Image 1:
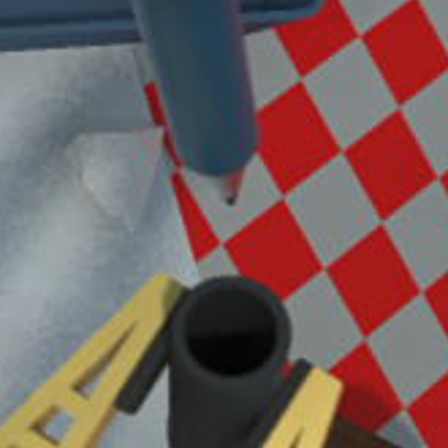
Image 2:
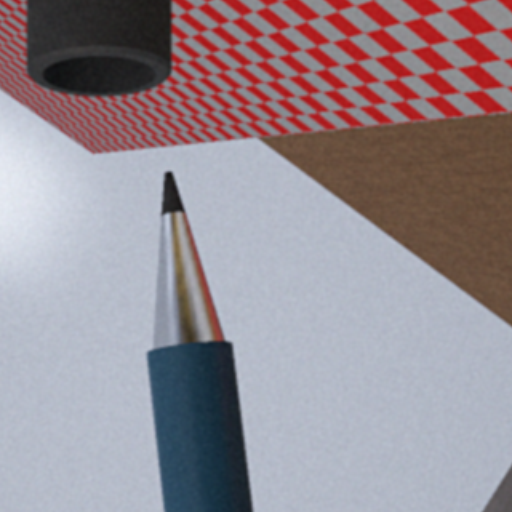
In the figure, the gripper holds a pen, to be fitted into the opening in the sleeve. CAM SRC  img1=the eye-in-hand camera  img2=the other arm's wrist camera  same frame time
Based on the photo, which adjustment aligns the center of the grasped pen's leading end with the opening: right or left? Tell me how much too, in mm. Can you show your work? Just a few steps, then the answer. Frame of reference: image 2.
Leading end at (168, 172), opening at (99, 75)
Gap along the axis ≈ 6.8 mm
Pushed straight in, it lands at (168, 109)
Its miss has a component of 68.7 px right
Scale that way ≈ 9.84 px/mm
Offset = 68.7 / 9.84 = 7.0 mm
=> 7.0 mm left

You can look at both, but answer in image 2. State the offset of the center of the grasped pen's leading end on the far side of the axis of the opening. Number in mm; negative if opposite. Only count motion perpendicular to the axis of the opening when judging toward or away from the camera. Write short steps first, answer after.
Image 2: leading end at (168, 172), opening at (99, 75)
Image 1: leading end at (231, 202), opening at (230, 331)
Let g be the gap along the axis, d the offset away from image 2's camera, and s the offset to the right in image 2
s ≈ 7.0 mm
In image 2 it looks 10.0 mm out along the axis: 0.95 g + 0.32 d - 0.01 s = 10.0
In image 1 it looks 14.6 mm out along the axis: 0.29 g + 0.88 d + 0.37 s = 14.6
Solving: g = 6.8 mm, d = 11.4 mm
=> 11.4

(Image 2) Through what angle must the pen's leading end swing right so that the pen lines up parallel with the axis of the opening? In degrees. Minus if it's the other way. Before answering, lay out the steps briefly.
Leading end at (168, 172)
30 mm back along its center line: (201, 454)
If it were straight, that would be at (169, 455)
The difference has a component of 31.2 px right
At about 9.67 px/mm, that's 31.2 / 9.67 = 3.2 mm
Its rear end leans asin(3.2 / 30) = 6° that way, so its leading end points left
=> 6

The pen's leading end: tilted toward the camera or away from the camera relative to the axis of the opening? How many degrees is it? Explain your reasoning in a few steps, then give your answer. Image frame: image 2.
If it were straight, the pen would be seen about 77° from end-on
It's seen about 74° from end-on
Its rear end leans 77 - 74 = 3° toward the camera, so its leading end points away from the camera
=> 3° away
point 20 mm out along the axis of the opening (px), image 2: (99, 281)
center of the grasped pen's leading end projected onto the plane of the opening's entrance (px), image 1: (229, 222)

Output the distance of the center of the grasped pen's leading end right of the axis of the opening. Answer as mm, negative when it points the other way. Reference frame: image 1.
-1.8

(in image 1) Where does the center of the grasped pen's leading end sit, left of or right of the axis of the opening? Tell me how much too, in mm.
1.8 mm left
